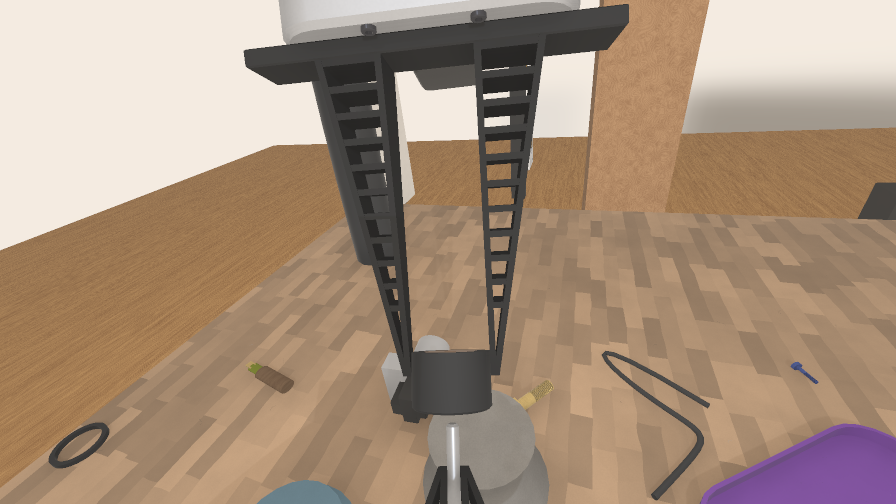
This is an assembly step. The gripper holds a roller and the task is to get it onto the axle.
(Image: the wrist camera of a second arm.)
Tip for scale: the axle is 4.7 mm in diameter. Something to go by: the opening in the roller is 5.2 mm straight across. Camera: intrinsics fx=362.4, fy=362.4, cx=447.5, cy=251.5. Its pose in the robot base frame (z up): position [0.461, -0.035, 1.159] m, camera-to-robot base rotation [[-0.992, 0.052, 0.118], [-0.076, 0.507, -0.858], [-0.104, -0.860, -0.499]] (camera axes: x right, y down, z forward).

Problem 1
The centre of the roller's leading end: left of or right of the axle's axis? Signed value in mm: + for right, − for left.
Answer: 0.0
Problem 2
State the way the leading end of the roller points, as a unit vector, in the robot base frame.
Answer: [0.00, 0.69, -0.73]
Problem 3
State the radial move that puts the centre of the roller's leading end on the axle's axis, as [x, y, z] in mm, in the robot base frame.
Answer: [0.0, 0.0, 0.0]
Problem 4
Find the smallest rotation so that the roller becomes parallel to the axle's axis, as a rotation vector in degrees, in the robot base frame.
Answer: [0, 0, 0]
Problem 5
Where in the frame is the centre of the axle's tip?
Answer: (452, 423)
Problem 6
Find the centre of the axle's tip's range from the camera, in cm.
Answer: 14.9 cm
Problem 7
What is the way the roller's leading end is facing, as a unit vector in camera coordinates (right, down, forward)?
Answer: [0.02, 0.97, -0.22]
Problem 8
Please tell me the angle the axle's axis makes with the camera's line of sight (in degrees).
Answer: 78 degrees
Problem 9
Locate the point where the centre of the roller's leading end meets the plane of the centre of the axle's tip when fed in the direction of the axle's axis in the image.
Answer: (452, 423)
